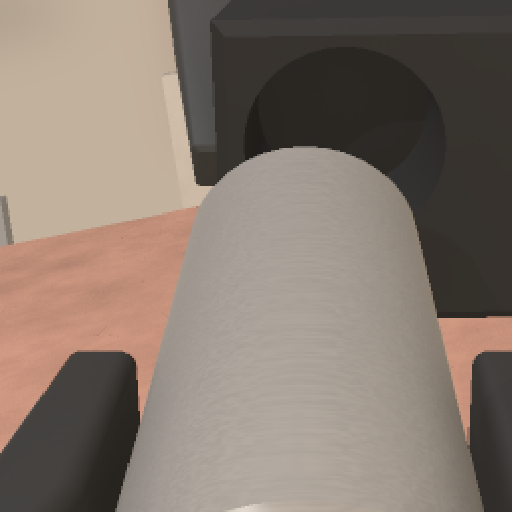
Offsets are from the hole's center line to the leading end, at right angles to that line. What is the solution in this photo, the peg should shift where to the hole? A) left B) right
B

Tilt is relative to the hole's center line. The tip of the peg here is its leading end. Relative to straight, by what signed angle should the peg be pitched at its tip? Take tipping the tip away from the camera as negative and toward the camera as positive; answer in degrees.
-8°

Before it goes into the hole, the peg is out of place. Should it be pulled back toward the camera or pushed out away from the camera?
Pulled back

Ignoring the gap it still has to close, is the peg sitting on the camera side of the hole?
No
